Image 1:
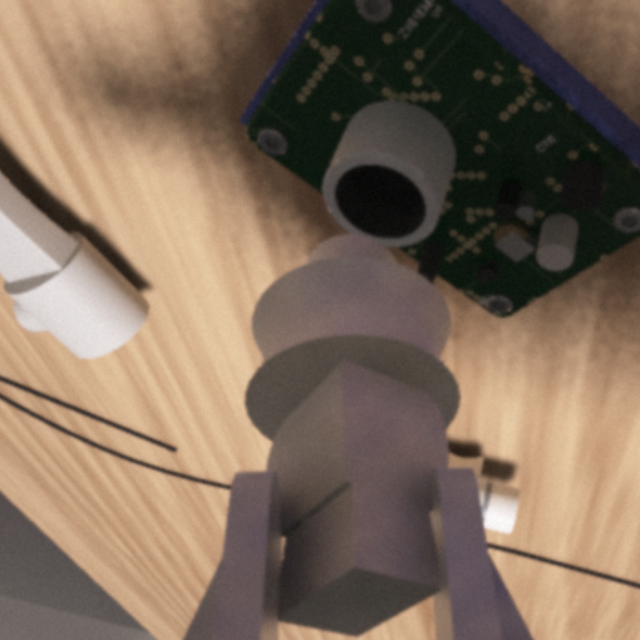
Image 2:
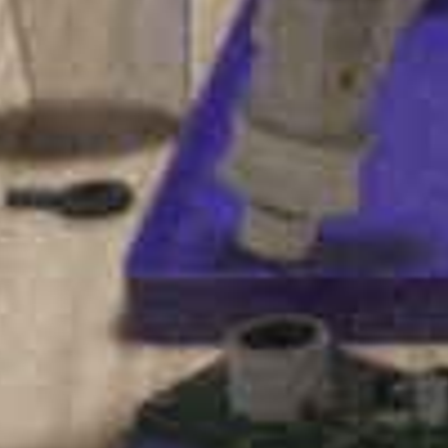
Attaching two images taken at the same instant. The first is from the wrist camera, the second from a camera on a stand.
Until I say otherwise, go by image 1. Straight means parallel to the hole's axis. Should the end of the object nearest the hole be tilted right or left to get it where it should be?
right

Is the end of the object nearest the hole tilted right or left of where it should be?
left

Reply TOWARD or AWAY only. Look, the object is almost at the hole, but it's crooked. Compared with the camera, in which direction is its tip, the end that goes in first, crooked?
AWAY

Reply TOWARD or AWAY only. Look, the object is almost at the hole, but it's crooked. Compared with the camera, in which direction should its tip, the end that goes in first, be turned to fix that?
TOWARD

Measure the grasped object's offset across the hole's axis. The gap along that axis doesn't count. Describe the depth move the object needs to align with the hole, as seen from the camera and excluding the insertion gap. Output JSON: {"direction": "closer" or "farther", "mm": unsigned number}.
{"direction": "farther", "mm": 3}

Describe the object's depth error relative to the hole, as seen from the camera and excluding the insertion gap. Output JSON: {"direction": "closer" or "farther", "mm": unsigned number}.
{"direction": "closer", "mm": 3}
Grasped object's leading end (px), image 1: (350, 268)
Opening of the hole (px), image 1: (380, 203)
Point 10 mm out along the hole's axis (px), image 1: (364, 243)
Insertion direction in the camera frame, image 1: [0.25, -0.80, 0.54]
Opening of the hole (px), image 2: (277, 335)
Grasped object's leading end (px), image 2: (273, 245)
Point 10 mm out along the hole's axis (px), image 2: (274, 290)
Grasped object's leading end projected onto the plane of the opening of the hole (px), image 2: (279, 329)
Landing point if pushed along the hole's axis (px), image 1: (381, 189)
